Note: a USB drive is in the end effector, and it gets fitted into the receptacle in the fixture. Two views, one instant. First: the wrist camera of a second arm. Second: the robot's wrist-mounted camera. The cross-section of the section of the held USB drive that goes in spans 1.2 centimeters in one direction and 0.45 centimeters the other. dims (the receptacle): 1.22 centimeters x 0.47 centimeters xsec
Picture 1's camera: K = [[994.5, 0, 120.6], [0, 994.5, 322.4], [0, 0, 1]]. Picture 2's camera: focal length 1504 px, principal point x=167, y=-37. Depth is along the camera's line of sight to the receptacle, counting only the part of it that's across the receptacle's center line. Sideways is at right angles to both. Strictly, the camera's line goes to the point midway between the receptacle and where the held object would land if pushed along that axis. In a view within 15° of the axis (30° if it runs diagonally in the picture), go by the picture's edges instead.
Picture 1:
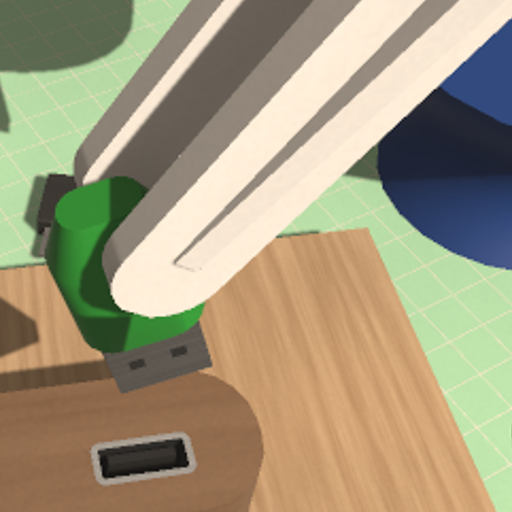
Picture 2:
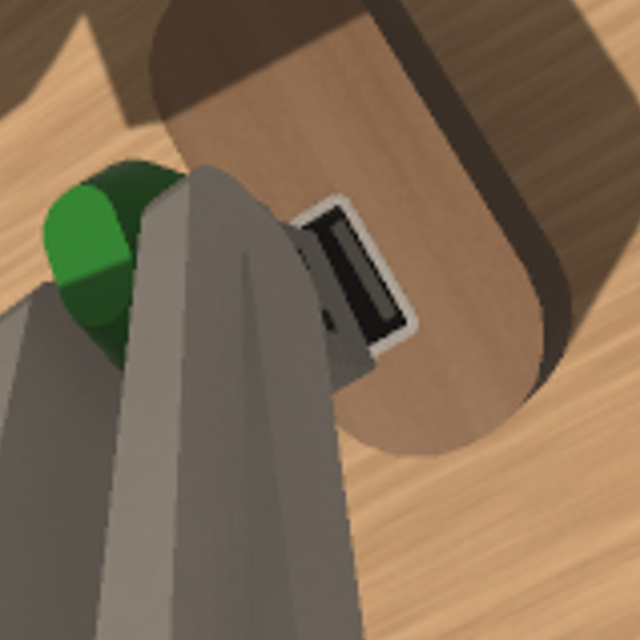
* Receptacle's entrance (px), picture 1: x=143, y=458
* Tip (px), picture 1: x=163, y=366
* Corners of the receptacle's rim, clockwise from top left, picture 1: x=97, y=449, x=182, y=437, x=189, y=466, x=102, y=479
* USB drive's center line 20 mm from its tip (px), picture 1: x=126, y=274
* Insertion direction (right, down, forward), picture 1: [-0.03, 0.61, 0.79]
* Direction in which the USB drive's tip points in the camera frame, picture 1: [0.24, 0.54, 0.81]
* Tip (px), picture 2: x=323, y=311
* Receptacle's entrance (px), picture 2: x=352, y=275
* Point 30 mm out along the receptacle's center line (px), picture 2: x=231, y=323
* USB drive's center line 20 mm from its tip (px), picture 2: x=191, y=279
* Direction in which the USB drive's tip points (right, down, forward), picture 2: [0.53, 0.29, 0.79]
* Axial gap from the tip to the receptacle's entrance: 18.2 mm
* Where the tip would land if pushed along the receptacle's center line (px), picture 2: x=386, y=283
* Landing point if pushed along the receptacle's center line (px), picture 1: x=154, y=441
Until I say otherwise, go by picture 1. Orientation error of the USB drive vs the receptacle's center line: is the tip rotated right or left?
Right
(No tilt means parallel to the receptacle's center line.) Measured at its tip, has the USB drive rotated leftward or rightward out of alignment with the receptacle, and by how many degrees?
Rightward, 15°
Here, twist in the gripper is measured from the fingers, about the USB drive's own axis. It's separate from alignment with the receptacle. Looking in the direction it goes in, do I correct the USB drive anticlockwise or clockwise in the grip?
anticlockwise
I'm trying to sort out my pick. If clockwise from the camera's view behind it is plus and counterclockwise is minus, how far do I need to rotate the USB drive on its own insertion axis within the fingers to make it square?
-3°
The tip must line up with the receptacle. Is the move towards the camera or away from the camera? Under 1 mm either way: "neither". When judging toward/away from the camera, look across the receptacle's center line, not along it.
Towards
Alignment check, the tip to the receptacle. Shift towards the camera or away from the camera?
Towards
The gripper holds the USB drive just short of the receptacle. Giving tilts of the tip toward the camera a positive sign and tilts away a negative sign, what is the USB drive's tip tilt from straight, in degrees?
-6°
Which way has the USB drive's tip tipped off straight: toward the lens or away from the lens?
Away from the lens, by 6°.
